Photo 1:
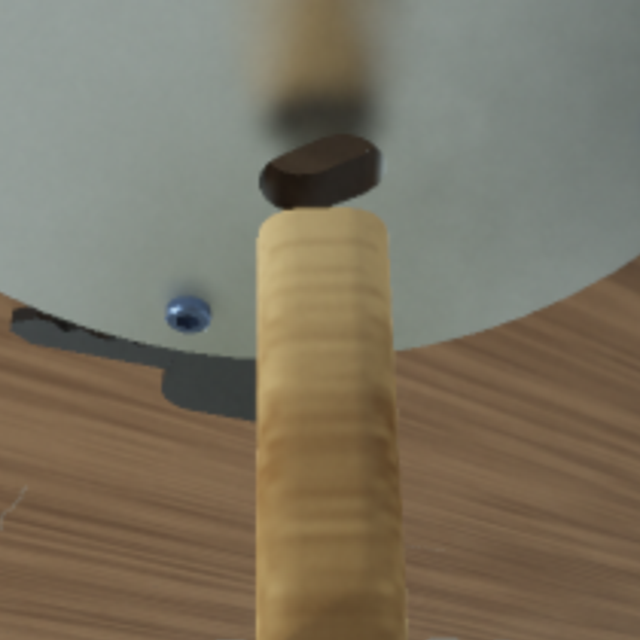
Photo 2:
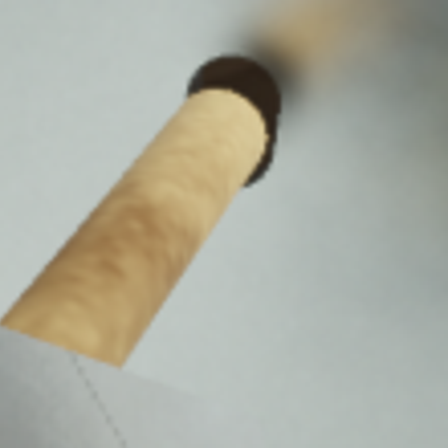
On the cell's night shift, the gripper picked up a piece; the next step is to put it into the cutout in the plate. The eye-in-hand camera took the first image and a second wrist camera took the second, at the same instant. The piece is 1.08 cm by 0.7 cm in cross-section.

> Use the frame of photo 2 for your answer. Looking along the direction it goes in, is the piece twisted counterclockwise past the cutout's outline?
No.
